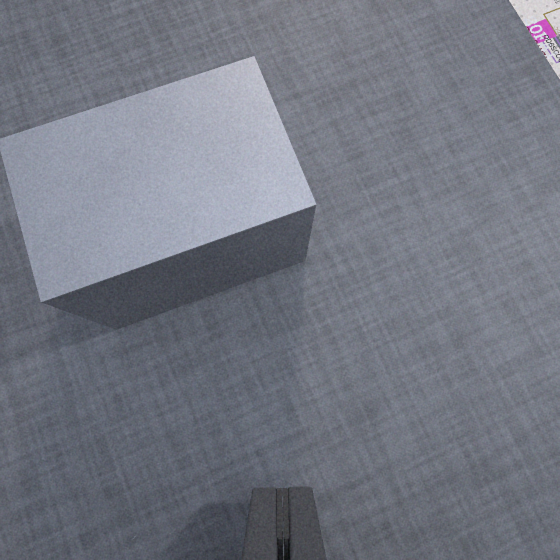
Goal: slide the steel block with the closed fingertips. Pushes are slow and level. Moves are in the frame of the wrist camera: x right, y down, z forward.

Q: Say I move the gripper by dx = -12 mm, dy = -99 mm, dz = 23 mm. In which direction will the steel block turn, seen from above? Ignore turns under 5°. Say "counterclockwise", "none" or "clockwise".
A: counterclockwise

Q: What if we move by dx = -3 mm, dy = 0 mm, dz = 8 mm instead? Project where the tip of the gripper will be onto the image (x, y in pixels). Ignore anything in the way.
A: [272, 493]
